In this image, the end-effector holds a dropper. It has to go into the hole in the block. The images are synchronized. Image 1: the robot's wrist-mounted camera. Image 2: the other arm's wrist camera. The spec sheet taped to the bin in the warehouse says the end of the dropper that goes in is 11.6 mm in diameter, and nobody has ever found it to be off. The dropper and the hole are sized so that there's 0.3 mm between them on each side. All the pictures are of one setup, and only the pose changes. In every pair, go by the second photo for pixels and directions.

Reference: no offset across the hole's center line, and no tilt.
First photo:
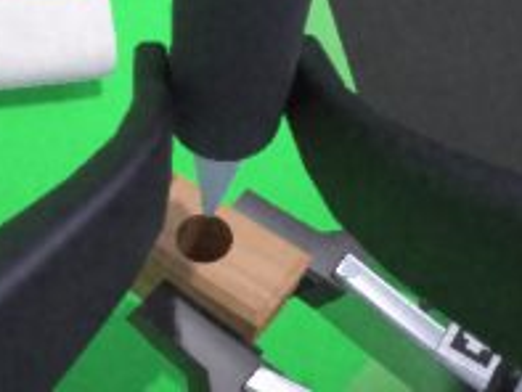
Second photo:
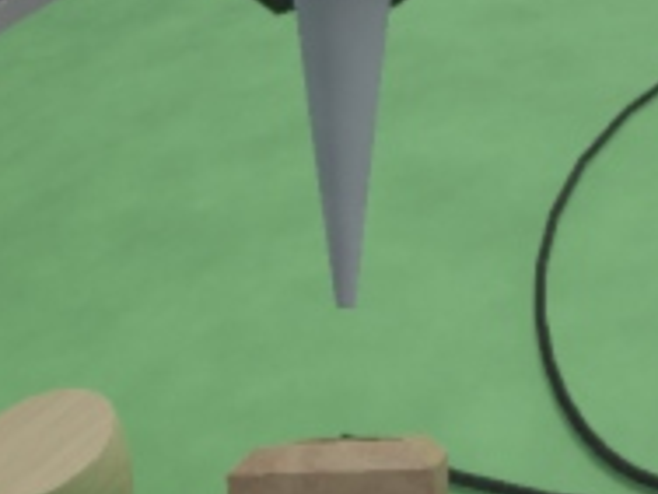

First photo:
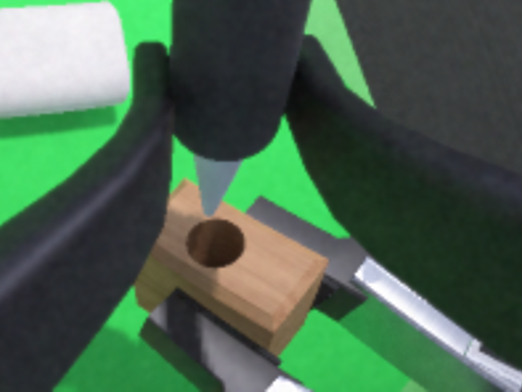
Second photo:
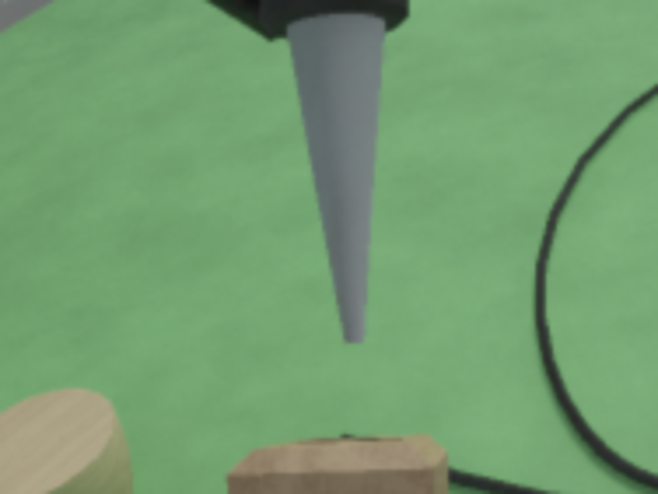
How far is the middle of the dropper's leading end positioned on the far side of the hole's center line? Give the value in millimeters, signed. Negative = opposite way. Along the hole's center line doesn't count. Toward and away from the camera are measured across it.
+2

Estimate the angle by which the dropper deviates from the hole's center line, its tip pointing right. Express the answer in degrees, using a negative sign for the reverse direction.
+2
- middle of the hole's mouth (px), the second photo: (349, 440)
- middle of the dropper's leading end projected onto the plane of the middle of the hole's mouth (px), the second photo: (357, 439)
